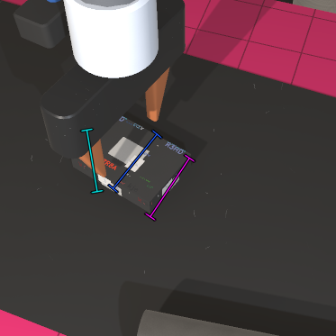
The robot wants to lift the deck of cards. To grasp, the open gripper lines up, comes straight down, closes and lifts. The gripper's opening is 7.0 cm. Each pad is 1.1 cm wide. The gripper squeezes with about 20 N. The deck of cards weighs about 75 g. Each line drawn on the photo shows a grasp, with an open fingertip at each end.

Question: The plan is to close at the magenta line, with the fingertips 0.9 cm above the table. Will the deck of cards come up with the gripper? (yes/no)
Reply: no
